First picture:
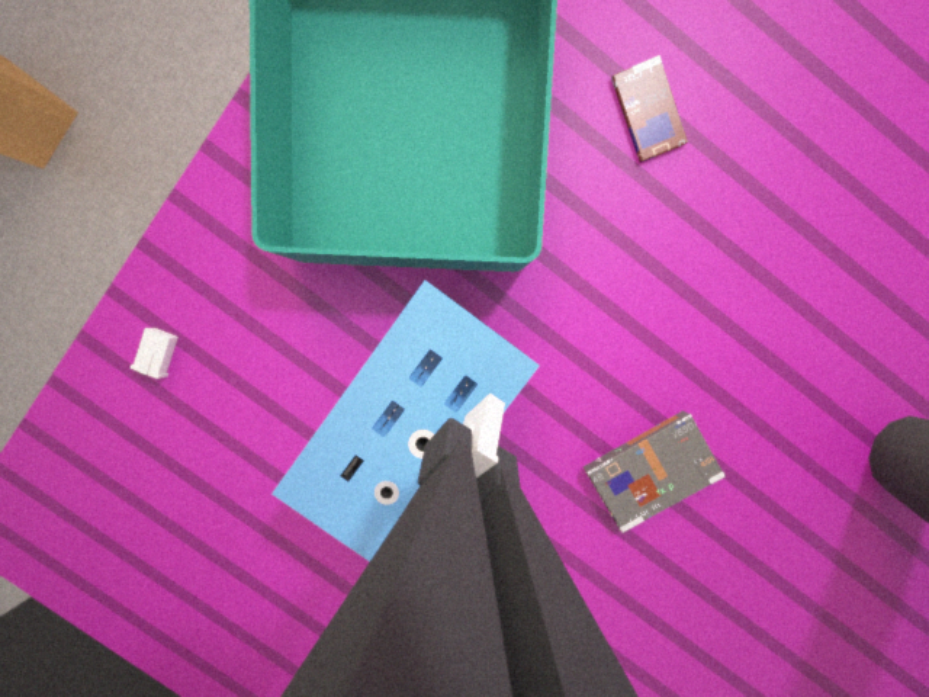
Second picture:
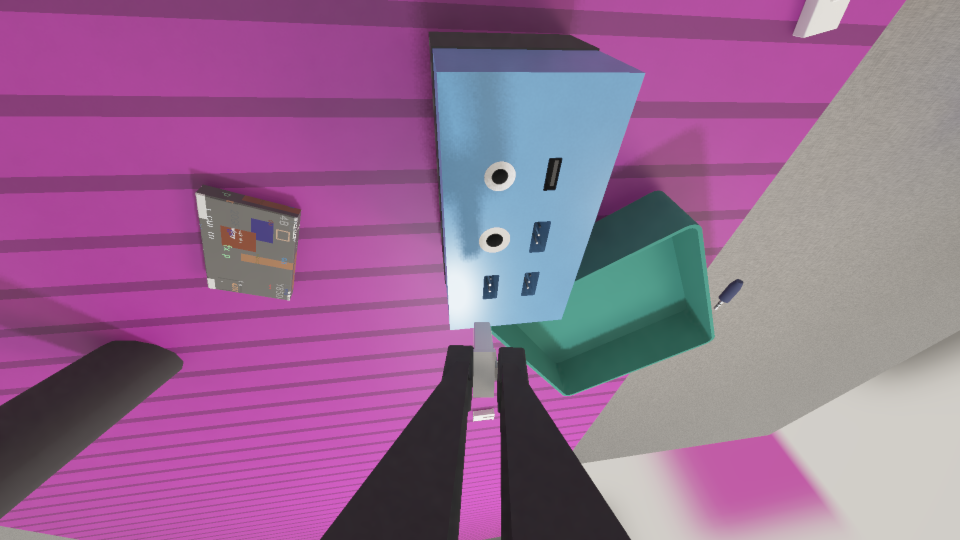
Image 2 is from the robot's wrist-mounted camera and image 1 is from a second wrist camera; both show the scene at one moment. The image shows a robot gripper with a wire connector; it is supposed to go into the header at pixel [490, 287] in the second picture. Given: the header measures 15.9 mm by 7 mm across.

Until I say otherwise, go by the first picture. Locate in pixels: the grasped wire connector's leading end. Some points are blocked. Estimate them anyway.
x=484, y=409

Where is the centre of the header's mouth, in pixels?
x=460, y=393

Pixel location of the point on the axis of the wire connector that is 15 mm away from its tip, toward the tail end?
x=477, y=441

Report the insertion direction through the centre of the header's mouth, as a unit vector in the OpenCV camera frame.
[0.01, -0.09, 1.00]

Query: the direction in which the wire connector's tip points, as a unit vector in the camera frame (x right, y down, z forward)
[0.21, -0.54, 0.82]

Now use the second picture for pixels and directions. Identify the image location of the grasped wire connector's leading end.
x=481, y=339

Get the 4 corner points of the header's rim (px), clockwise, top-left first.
x=483, y=275, x=499, y=274, x=496, y=298, x=482, y=299

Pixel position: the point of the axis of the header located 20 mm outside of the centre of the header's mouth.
x=498, y=322

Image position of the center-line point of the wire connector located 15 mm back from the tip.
x=482, y=357

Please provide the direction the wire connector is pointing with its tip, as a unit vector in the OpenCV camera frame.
[-0.03, -0.25, 0.97]

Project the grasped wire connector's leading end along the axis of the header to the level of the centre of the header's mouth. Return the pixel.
x=474, y=296

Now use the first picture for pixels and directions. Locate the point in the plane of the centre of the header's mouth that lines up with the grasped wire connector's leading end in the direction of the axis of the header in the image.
x=481, y=395

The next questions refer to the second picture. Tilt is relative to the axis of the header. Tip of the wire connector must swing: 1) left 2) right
1

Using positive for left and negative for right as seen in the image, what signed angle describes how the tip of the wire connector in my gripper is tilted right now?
-2°

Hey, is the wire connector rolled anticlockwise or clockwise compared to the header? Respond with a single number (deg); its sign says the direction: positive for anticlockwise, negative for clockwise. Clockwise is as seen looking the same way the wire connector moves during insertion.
-2

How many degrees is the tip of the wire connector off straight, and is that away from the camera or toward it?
30°, away from the camera

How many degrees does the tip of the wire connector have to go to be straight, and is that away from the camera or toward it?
30°, toward the camera

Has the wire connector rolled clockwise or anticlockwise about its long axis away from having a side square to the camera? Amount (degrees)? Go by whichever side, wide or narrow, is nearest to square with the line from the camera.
5 deg clockwise

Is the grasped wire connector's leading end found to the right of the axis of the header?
No

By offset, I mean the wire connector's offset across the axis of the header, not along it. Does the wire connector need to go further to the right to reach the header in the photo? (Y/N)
Y

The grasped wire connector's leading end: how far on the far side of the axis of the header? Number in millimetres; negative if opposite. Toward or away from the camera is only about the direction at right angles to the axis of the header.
4

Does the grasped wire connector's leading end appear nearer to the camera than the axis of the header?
No
